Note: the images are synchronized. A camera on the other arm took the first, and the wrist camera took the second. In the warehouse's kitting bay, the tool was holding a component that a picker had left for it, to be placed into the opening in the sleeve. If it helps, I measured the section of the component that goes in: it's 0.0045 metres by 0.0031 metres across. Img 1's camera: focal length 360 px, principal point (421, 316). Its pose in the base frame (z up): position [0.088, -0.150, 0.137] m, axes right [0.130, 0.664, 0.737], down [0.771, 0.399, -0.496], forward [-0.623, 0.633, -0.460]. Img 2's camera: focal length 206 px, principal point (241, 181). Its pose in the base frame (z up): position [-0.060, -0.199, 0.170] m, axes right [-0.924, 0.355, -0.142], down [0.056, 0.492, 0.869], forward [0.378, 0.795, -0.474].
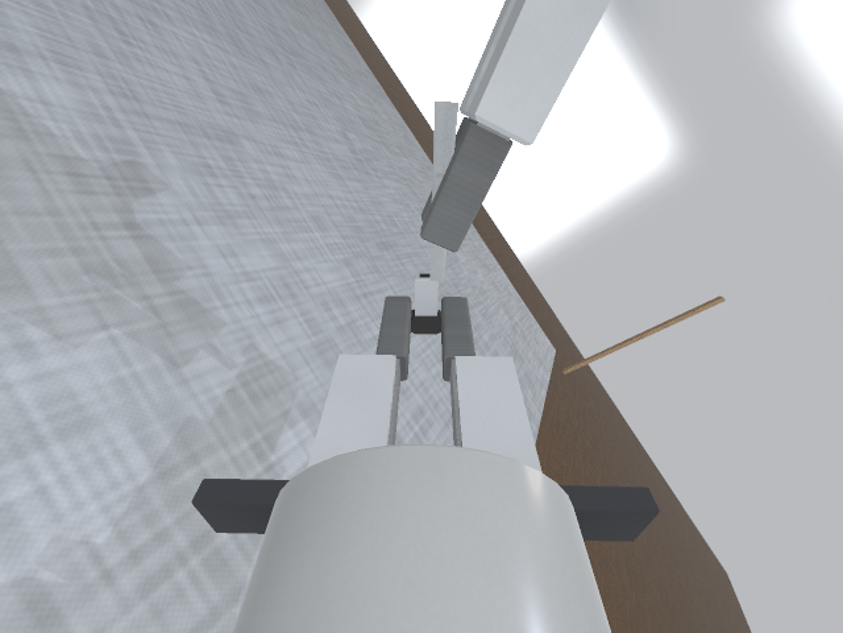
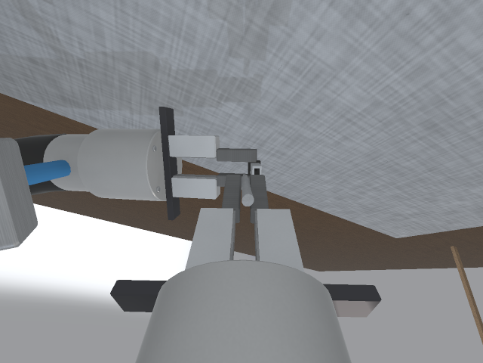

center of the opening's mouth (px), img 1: (426, 275)
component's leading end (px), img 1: (437, 279)
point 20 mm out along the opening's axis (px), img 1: (427, 223)
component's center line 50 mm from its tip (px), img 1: (445, 119)
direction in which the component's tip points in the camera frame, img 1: [-0.03, 0.88, 0.48]
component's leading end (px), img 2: (244, 176)
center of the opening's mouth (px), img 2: (257, 171)
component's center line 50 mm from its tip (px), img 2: (247, 197)
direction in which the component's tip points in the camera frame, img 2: [-0.02, -0.25, 0.97]
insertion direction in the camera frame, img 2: [-0.06, -0.23, 0.97]
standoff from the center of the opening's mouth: 2 mm
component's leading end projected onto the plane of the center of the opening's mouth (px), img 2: (244, 176)
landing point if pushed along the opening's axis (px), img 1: (437, 285)
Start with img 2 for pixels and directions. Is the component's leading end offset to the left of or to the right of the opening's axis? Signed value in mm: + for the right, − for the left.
-10
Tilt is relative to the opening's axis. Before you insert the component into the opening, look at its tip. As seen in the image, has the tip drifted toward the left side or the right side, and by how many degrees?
The right side, 2 degrees
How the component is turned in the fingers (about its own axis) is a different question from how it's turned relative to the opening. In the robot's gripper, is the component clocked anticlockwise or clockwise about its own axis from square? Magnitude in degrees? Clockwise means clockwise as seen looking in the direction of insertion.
Can't tell exactly from this view: probably between 26° clockwise and 16° anticlockwise. A closer look or another angle would help.
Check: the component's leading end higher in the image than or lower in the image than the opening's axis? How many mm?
lower, 4 mm
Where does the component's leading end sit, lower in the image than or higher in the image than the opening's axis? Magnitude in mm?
lower, 4 mm
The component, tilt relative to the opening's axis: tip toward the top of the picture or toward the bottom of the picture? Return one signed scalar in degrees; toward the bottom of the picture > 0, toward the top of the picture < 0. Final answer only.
-1
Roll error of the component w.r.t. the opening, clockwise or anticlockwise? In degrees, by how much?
Unclear from this view: somewhere between 49° clockwise and 7° clockwise. A closer look or another angle would help.
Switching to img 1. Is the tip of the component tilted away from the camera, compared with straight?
Yes
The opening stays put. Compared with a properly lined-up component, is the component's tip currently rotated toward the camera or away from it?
The tip is rotated 2° away from the camera.
